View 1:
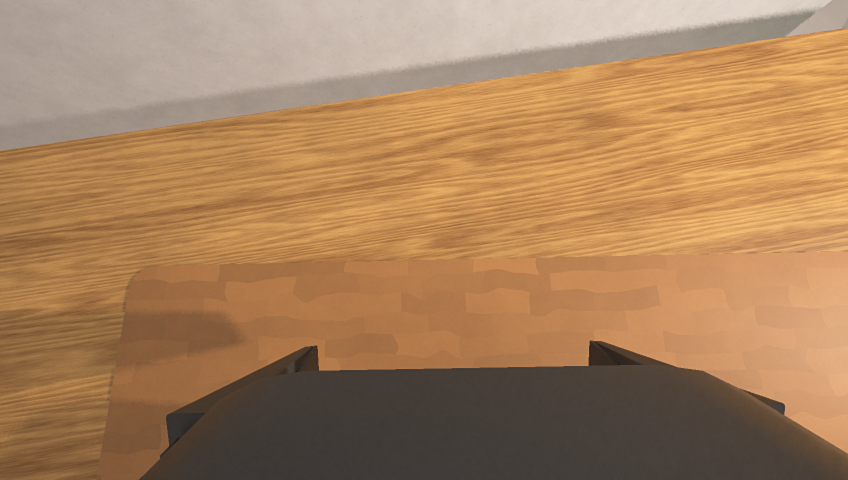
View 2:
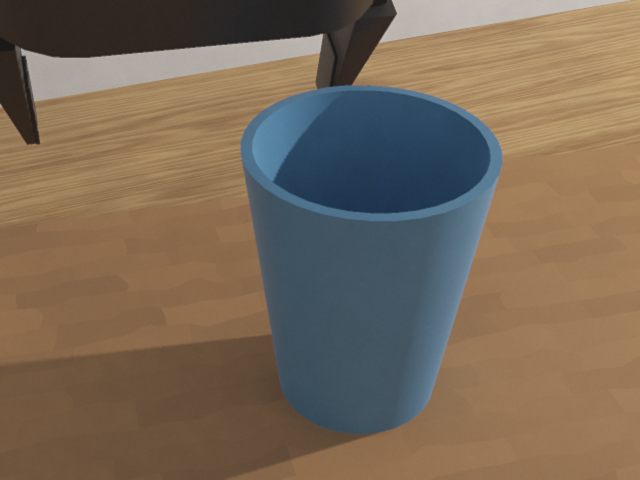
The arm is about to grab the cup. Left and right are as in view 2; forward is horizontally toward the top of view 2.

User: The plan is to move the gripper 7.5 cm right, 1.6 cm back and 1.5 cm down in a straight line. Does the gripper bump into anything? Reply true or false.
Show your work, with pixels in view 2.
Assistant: Path of the gripper's tip: (183, 112) to (398, 176)
Height above the table: 7.3 cm to 5.8 cm
After 7.0 cm, a finger hits the cup at (243, 140).
Answer: true
